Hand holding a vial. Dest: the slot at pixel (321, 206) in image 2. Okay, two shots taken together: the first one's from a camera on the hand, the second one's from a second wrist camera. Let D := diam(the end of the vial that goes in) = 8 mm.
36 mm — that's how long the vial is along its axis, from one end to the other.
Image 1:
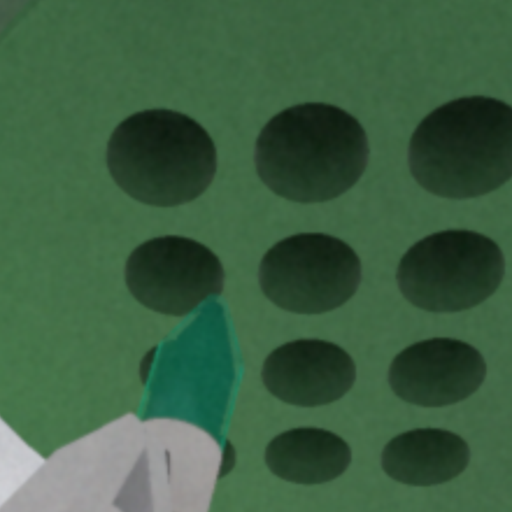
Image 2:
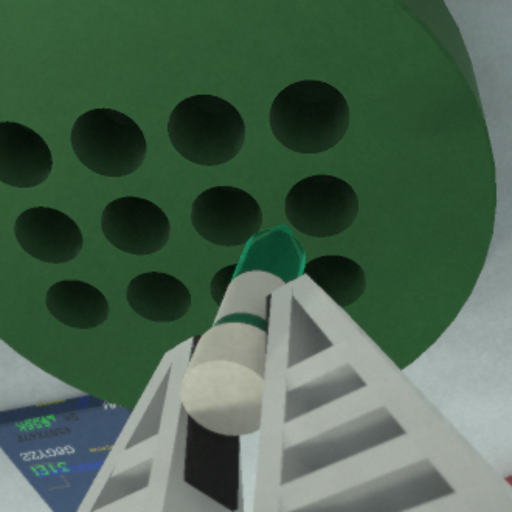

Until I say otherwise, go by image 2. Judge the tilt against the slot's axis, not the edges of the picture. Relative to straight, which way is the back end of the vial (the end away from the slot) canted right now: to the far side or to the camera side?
Camera side
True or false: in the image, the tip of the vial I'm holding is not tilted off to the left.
True
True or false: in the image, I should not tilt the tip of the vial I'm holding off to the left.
False
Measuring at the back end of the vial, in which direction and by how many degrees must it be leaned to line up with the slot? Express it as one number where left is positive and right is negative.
-6°
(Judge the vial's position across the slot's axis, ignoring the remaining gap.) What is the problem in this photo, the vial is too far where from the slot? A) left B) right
A
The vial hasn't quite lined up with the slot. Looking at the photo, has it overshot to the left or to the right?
It has overshot to the left.
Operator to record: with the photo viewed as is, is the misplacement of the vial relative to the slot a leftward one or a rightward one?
Leftward
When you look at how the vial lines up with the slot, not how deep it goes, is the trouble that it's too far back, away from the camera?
No
